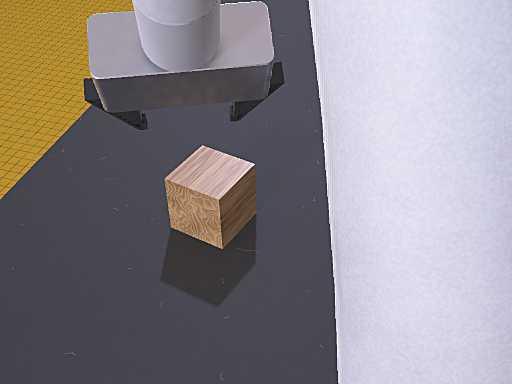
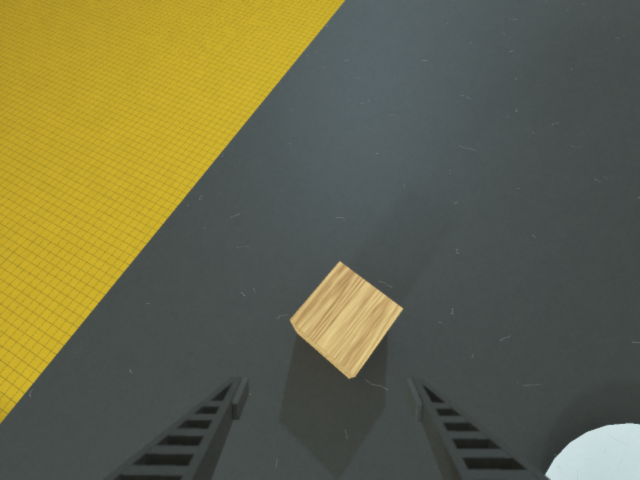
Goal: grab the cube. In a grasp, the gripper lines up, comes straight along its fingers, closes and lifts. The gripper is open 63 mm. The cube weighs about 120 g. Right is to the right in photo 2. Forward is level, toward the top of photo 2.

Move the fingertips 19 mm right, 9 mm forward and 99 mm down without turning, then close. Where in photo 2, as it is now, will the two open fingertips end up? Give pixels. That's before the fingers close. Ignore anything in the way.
(308, 370) and (397, 371)

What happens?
It slips out as the fingers close.
